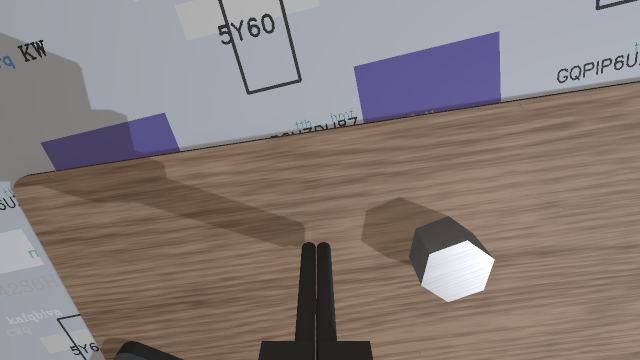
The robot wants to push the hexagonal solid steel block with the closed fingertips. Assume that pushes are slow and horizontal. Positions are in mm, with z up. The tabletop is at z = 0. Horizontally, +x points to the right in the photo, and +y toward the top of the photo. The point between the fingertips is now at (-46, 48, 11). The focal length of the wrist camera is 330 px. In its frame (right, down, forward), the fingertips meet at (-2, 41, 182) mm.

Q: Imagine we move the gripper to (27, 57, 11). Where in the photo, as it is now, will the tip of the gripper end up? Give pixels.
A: (451, 239)

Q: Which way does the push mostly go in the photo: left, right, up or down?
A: right

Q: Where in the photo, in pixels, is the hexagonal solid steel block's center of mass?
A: (448, 258)

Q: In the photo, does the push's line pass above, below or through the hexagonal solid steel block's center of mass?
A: Above it

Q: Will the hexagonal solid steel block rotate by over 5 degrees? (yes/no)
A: yes

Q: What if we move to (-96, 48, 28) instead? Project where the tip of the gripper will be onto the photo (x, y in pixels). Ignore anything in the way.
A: (217, 274)

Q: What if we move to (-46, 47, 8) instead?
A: (316, 252)
